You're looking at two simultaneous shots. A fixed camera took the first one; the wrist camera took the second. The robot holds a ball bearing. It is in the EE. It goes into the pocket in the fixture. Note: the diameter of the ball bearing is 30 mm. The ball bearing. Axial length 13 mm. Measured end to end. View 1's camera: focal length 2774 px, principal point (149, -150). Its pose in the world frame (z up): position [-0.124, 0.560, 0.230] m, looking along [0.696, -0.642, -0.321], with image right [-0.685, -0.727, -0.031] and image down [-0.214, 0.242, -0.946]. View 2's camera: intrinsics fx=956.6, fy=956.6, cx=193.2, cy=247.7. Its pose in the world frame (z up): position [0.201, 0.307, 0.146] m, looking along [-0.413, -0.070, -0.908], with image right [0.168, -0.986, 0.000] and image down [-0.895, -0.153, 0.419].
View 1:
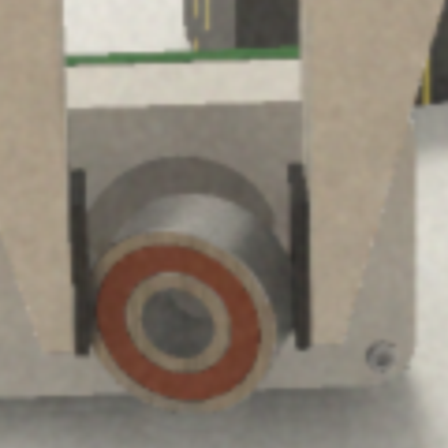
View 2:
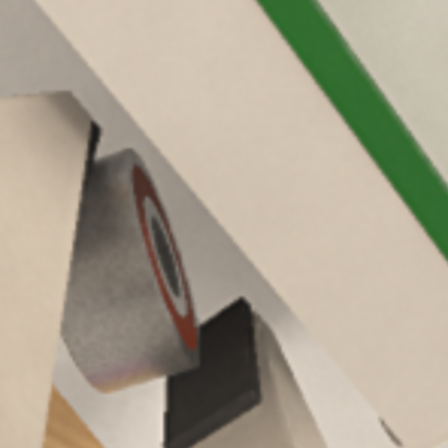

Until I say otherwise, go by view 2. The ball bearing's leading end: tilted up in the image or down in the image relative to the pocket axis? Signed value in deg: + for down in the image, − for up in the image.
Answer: 18
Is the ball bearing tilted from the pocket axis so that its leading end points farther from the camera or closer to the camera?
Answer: Farther
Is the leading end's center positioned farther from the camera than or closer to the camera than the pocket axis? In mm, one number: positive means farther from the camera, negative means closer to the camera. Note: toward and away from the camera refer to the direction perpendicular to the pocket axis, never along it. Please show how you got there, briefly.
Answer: View 2: leading end at (165, 256), pocket at (237, 175)
View 1: leading end at (203, 285), pocket at (180, 246)
Let g be the gap along the axis, d the offset away from view 2's camera, and s the offset downward in view 2
s ≈ 3.1 mm
In view 2 it looks 13.8 mm out along the axis: 0.98 g - 0.18 d = 13.8
In view 1 it looks 6.0 mm out along the axis: 0.45 g + 0.85 d - 0.27 s = 6.0
Solving: g = 14.2 mm, d = 0.5 mm
Answer: 0.5
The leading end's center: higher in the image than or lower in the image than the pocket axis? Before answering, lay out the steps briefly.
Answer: Leading end at (165, 256), pocket at (237, 175)
Gap along the axis ≈ 14.1 mm
Pushed straight in, it lands at (252, 195)
Its miss has a component of 24.7 px down in the image
Scale that way ≈ 7.86 px/mm
Offset = 24.7 / 7.86 = 3.1 mm
Answer: Lower
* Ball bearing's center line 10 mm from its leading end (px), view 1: (183, 315)
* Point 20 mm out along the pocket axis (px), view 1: (183, 307)
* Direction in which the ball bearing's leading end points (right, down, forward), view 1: [0.31, -0.30, 0.90]
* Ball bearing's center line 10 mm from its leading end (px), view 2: (94, 279)
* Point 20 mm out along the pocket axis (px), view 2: (116, 262)
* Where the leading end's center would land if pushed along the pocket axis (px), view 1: (200, 242)
